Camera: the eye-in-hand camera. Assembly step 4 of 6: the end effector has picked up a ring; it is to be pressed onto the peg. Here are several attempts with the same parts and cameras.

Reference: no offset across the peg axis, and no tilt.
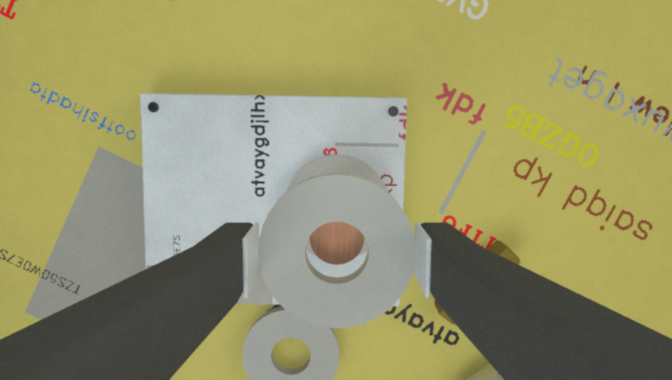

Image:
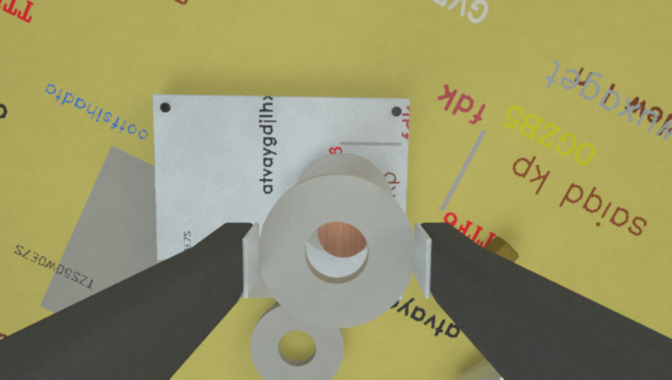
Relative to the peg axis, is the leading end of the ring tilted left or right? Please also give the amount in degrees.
0 deg
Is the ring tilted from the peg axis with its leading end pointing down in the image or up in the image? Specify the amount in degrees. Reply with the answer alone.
0 deg
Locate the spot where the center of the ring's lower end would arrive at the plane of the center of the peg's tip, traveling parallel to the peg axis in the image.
[336, 232]
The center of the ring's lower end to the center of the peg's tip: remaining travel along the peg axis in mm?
Unclear when looking along the axis: about 4 to 22 mm. A side view would settle it.

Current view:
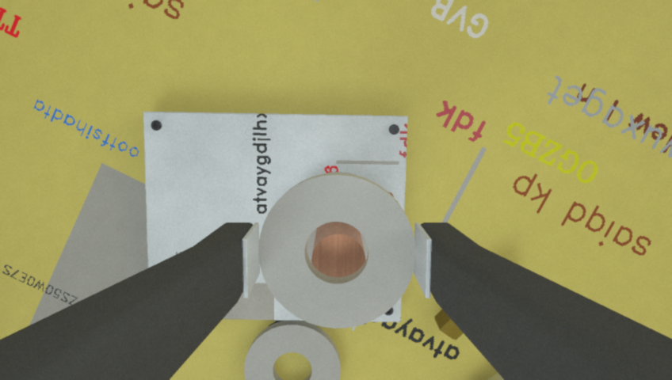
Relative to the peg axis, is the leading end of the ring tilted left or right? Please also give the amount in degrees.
Right, 3 deg
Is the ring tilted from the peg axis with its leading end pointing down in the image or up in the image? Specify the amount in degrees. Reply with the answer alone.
0 deg
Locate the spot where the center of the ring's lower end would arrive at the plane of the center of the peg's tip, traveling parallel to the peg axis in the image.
[337, 237]
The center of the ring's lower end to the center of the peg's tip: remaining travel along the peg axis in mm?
12.1 mm

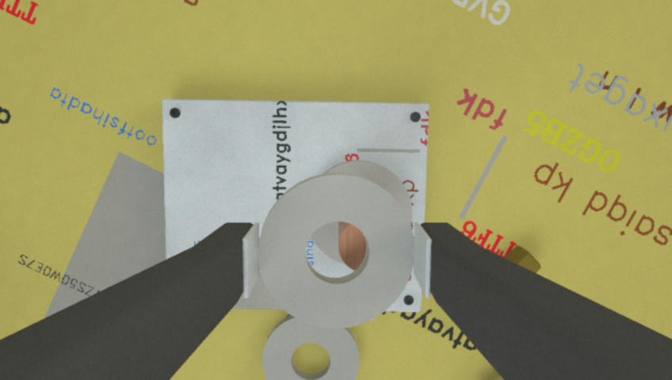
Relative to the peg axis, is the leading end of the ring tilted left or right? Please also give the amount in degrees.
Left, 5 deg
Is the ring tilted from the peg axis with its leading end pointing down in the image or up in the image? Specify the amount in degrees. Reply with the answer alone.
Down, 1 deg
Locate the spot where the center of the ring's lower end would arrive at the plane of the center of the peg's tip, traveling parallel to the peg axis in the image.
[335, 238]
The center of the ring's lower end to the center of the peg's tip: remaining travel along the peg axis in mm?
10.6 mm

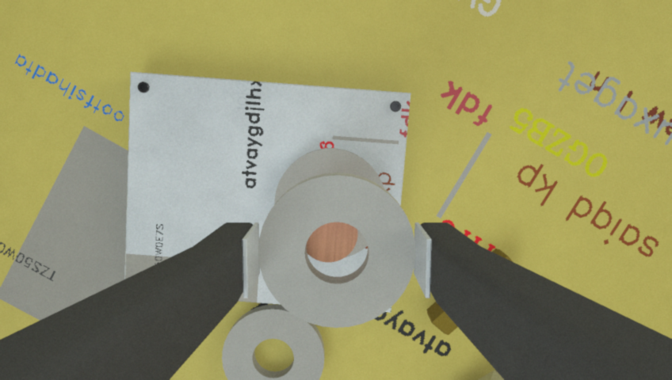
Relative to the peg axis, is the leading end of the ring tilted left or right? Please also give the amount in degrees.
Right, 1 deg
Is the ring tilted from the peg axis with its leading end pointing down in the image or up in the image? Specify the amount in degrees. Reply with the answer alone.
Up, 2 deg
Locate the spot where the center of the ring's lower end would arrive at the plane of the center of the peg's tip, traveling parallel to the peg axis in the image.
[337, 246]
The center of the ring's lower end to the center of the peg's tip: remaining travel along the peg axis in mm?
Unclear when looking along the axis: about 0 to 4 mm. A side view would settle it.

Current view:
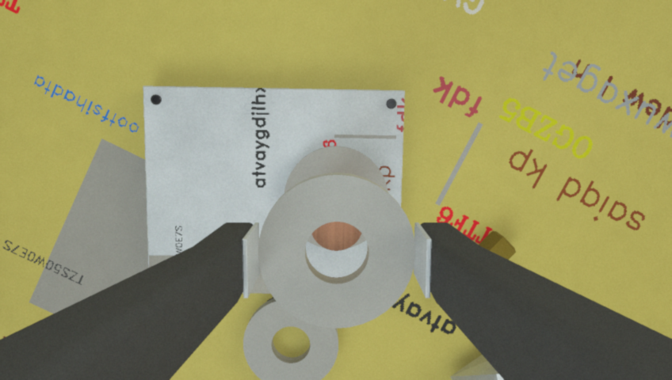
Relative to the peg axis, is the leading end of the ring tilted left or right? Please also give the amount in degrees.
Left, 1 deg
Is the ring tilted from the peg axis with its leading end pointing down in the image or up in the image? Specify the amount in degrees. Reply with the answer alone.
0 deg
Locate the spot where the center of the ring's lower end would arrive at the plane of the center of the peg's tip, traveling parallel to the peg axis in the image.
[336, 234]
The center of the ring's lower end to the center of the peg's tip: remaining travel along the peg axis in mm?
Unclear when looking along the axis: about 2 to 19 mm. A side view would settle it.

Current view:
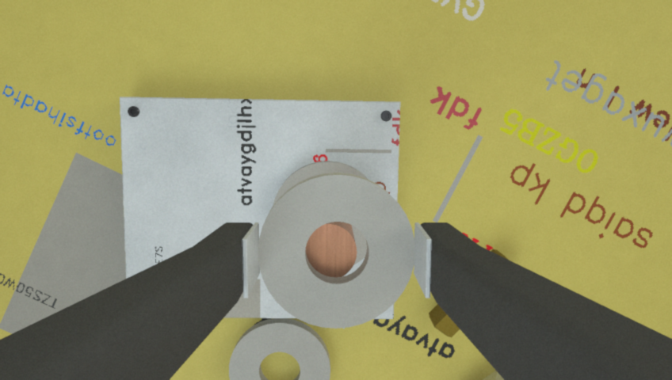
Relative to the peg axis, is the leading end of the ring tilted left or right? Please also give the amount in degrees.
Left, 2 deg
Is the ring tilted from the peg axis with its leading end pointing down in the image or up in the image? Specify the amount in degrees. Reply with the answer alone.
0 deg
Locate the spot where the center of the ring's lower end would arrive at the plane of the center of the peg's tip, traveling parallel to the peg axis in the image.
[336, 246]
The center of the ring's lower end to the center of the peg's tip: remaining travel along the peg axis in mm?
1.7 mm
